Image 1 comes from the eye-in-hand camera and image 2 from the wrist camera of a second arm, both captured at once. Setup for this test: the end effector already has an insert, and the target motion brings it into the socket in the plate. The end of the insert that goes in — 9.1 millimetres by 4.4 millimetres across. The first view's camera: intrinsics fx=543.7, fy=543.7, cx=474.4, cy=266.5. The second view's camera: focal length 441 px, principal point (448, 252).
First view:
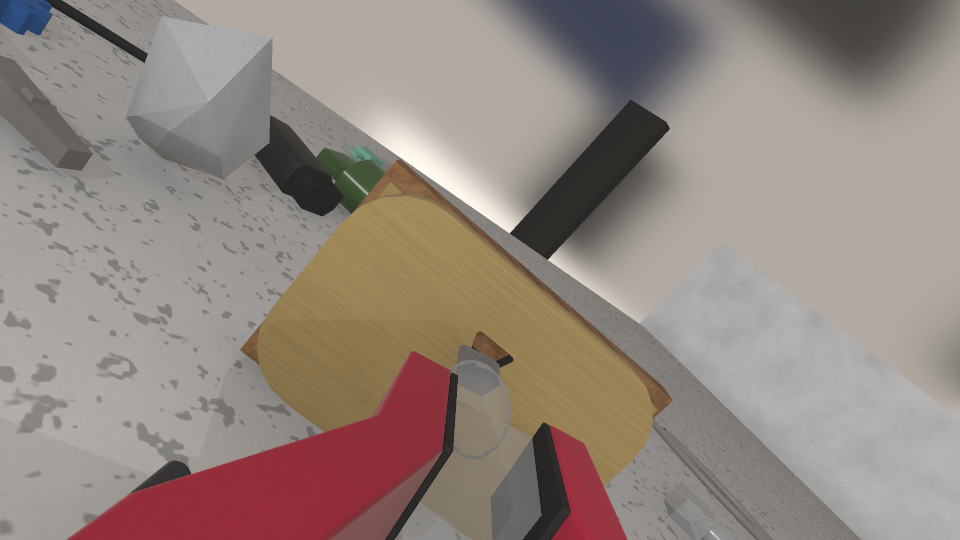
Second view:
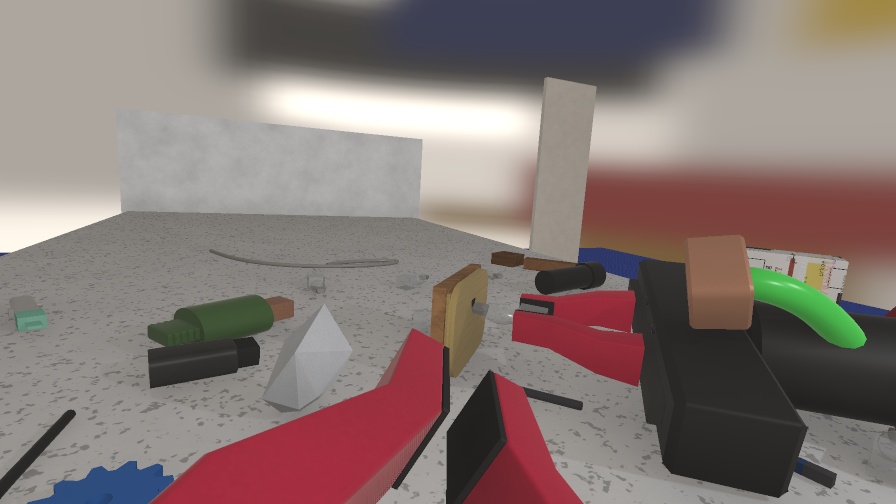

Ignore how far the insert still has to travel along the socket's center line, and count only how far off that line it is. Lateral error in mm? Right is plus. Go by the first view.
-2.9 mm

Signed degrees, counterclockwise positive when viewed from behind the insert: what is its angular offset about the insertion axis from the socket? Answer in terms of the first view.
+12

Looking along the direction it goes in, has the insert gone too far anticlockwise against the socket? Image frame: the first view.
Yes

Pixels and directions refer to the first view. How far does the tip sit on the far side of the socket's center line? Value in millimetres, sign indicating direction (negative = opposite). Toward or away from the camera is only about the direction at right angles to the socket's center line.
0.9

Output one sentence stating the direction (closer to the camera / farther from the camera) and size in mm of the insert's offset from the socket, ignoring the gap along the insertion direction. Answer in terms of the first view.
The insert is 0.9 mm farther from the camera.

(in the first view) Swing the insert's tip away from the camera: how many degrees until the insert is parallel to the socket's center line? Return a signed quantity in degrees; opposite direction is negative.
5
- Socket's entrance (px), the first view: (489, 353)
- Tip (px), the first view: (475, 358)
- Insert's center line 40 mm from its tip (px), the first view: (468, 502)
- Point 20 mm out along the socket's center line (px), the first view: (492, 400)
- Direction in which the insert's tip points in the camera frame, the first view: [0.02, -0.33, 0.94]
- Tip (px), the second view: (472, 307)
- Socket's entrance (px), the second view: (473, 302)
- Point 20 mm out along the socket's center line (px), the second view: (506, 307)
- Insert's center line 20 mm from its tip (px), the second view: (505, 314)
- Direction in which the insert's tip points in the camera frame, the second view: [-0.95, -0.18, 0.24]
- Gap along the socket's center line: 0.3 mm
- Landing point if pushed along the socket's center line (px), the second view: (472, 307)
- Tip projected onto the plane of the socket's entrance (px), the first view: (475, 357)
